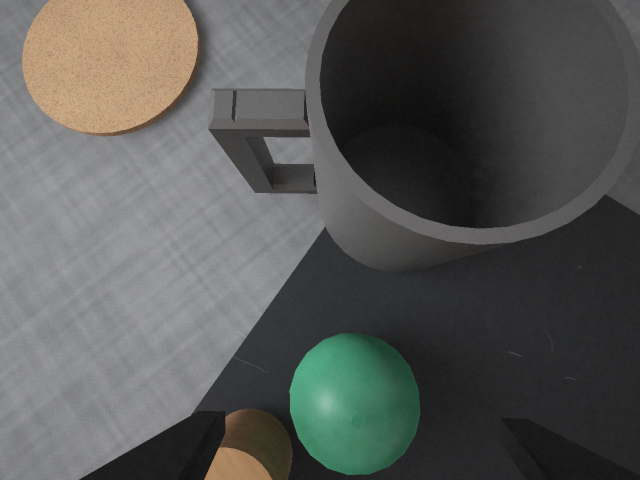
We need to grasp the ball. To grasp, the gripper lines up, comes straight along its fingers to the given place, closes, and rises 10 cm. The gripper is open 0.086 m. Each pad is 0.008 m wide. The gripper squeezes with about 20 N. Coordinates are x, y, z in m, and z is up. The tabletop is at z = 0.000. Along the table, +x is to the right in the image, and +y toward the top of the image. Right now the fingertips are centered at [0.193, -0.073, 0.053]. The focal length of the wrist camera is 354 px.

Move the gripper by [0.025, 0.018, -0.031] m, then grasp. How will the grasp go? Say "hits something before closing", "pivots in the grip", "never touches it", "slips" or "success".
hits something before closing
